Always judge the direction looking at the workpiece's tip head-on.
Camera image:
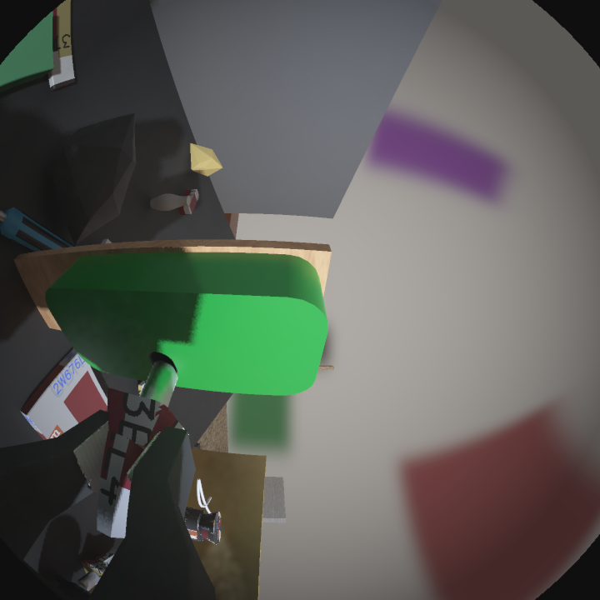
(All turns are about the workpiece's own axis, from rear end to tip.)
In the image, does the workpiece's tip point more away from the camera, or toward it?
away
